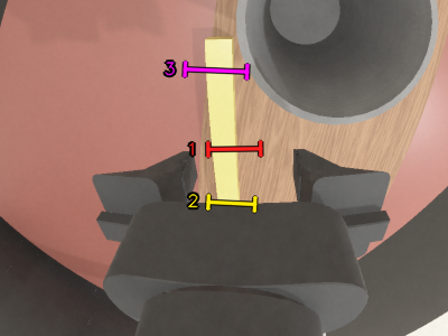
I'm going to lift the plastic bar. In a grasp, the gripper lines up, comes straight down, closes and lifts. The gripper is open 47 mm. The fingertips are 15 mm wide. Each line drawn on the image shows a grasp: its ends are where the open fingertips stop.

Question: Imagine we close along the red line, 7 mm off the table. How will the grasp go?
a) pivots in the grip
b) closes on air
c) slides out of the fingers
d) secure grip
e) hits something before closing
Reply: d
